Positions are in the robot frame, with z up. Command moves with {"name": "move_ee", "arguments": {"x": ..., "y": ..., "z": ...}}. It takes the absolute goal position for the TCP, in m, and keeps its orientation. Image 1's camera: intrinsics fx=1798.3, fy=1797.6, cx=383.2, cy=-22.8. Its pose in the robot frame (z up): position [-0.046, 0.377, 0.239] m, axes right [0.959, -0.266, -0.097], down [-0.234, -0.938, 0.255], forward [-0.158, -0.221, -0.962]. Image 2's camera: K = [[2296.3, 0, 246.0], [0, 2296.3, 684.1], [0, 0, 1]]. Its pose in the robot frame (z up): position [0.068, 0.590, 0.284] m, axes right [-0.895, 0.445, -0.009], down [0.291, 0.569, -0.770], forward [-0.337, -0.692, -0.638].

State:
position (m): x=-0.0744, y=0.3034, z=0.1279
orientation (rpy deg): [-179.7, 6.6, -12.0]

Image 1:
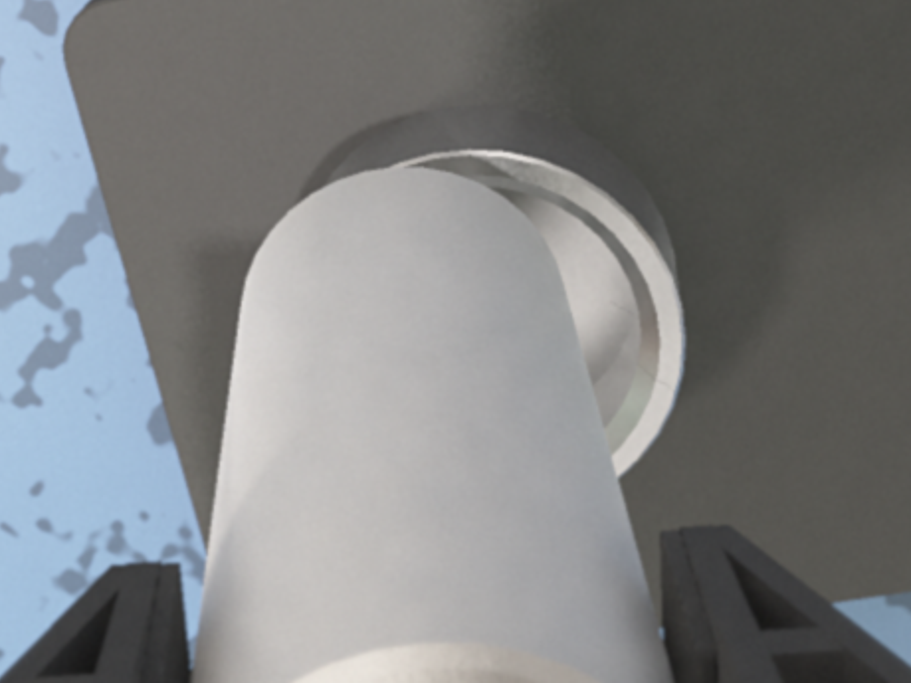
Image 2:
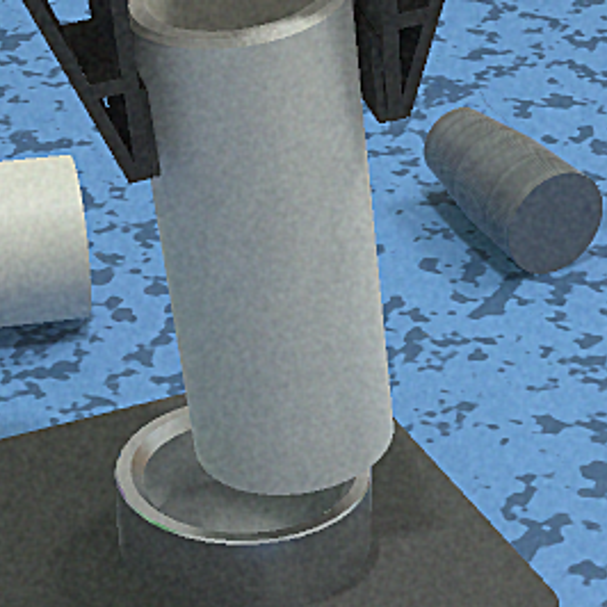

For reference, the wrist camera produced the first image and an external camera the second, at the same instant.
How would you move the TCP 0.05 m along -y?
{"name": "move_ee", "arguments": {"x": -0.0744, "y": 0.2534, "z": 0.1279}}
